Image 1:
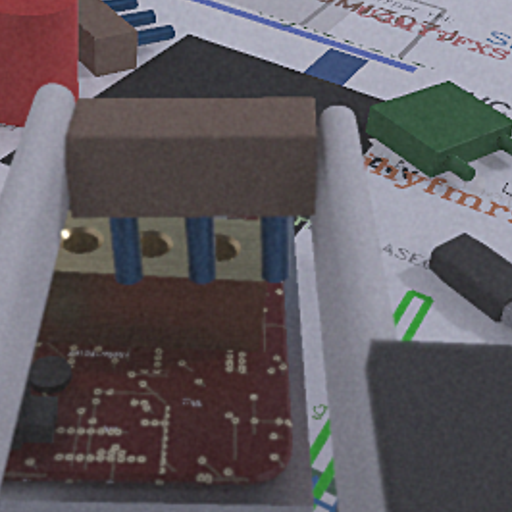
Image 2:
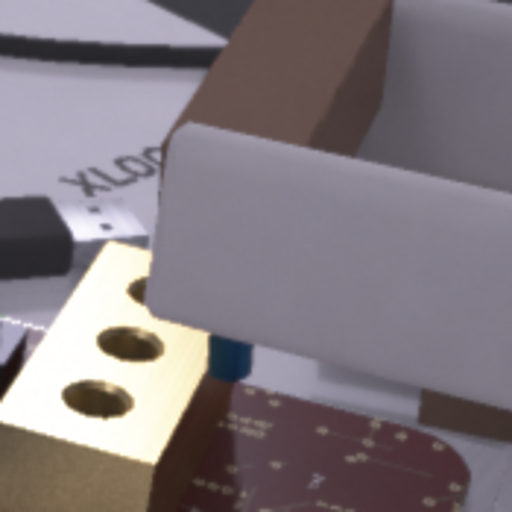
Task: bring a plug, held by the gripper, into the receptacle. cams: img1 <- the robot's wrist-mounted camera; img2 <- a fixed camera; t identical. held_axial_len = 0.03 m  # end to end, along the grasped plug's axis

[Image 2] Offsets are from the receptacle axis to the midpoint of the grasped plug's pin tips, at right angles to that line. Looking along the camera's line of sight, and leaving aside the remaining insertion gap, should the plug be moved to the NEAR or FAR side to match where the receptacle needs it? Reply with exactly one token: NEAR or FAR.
NEAR
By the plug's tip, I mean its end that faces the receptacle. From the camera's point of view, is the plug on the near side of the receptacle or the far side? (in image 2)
The far side.
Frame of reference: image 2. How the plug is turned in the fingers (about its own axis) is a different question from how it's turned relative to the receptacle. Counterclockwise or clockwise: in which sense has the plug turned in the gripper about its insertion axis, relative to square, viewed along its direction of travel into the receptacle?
Clockwise
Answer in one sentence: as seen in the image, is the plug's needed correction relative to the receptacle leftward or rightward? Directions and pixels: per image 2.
Its needed correction is leftward.
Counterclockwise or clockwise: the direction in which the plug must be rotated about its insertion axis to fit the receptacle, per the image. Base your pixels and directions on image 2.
counterclockwise
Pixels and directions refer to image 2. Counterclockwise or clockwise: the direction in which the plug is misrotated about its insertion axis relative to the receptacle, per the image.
clockwise
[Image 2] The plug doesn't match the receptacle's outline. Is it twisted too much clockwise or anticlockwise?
clockwise
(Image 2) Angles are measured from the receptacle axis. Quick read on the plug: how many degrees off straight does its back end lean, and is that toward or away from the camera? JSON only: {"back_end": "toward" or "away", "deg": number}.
{"back_end": "toward", "deg": 5.5}
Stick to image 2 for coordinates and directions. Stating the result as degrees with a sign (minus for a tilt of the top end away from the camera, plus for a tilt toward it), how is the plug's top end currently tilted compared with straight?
+5.5°
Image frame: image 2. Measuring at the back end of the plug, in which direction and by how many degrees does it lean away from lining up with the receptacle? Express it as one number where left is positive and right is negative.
+5.0°
